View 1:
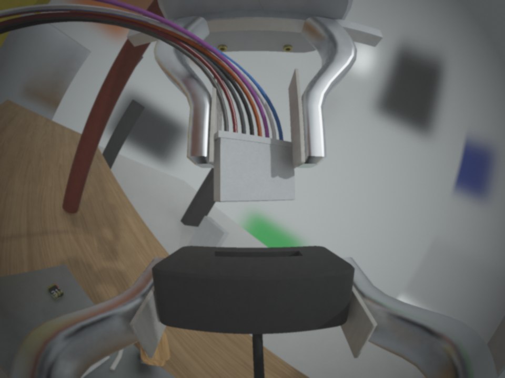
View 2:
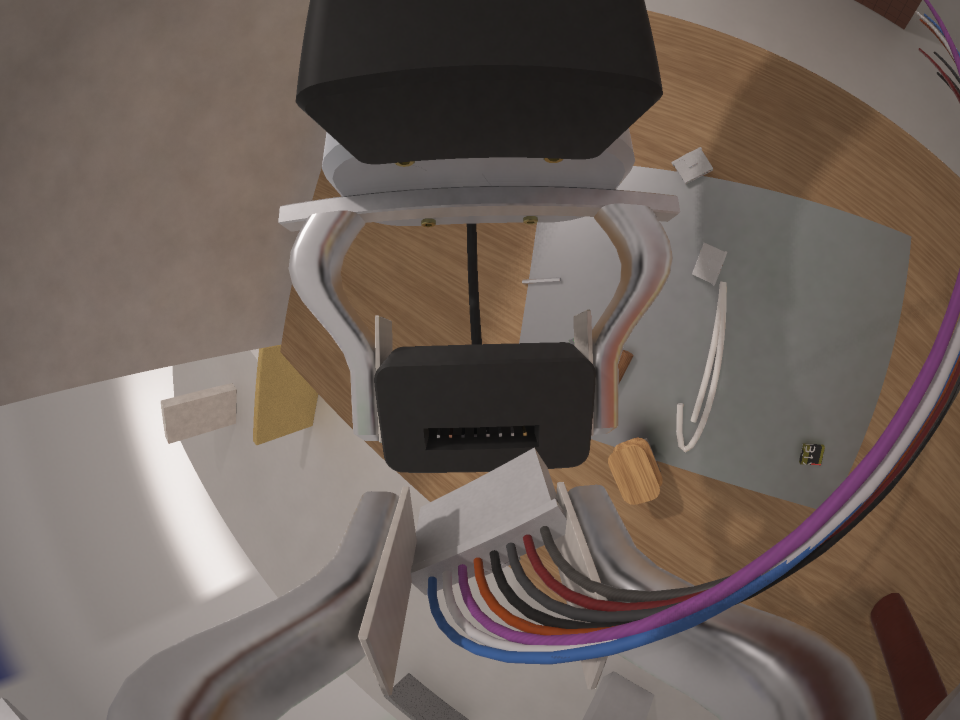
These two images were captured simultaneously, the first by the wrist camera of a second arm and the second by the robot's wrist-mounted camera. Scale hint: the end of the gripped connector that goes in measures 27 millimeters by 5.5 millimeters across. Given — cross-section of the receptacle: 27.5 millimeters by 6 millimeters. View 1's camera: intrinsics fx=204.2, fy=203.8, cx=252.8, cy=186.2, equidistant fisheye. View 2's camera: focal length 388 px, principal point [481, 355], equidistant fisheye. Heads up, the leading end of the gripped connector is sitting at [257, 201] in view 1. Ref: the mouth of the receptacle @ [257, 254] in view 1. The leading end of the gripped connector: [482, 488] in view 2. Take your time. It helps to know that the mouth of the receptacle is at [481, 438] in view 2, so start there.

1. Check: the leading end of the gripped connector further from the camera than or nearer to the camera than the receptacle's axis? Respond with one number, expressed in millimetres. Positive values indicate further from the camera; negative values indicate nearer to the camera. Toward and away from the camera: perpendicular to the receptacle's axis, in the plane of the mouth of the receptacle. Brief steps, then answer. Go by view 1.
View 1: leading end at [257, 201], receptacle at [257, 254]
View 2: leading end at [482, 488], receptacle at [481, 438]
Let g be the gap along the axis, d the offset away from view 1's camera, and s the offset to the right in view 1
s ≈ 0.1 mm
In view 1 it looks 16.7 mm out along the axis: 0.96 g + 0.27 d = 16.7
In view 2 it looks 10.3 mm out along the axis: 0.46 g + 0.89 d - 0.01 s = 10.3
Solving: g = 16.5 mm, d = 3.0 mm
Answer: +3.0

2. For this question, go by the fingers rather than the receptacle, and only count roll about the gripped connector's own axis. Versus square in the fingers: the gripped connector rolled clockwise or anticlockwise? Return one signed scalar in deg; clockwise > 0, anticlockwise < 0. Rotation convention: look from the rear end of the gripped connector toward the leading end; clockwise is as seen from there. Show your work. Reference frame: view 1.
Across its leading end, its midline runs from [217, 201] to [290, 200]
Square in the fingers, that would run from [215, 201] to [299, 200]
So it's rolled about 30° anticlockwise
Answer: -30

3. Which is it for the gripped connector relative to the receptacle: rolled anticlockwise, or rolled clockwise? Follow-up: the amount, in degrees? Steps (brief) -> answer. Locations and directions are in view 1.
Across its leading end, its midline runs from [217, 201] to [290, 200]
Matched to the receptacle, that would run from [215, 201] to [299, 200]
So it's rolled about 30° anticlockwise
Answer: 30 deg anticlockwise
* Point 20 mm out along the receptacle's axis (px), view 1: [257, 189]
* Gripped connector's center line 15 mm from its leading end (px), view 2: [484, 536]
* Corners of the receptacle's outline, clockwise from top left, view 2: [423, 428], [539, 425], [538, 447], [425, 450]
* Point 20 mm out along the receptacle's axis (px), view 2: [482, 485]
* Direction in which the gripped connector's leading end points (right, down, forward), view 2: [-0.03, -0.25, 0.97]
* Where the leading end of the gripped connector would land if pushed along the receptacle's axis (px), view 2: [481, 449]
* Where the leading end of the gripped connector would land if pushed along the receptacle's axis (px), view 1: [257, 252]
